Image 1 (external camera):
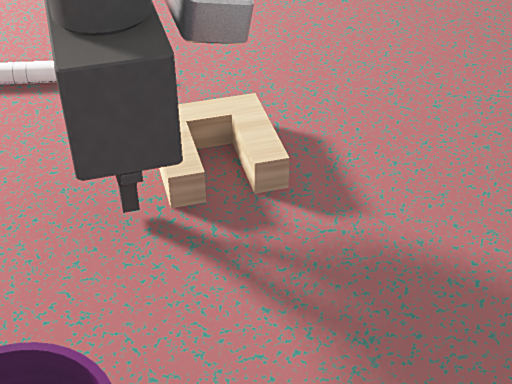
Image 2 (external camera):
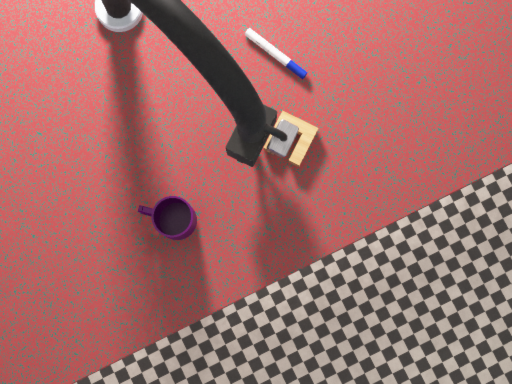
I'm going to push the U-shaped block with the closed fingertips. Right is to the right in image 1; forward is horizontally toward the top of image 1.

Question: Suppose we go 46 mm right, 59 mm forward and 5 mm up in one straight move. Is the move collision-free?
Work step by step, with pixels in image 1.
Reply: Path of the gripper's tip: (130, 205) to (212, 140)
Height above the table: 8 mm to 13 mm
After 24 mm, a finger hits the U-shaped block at (165, 170).
Answer: No.
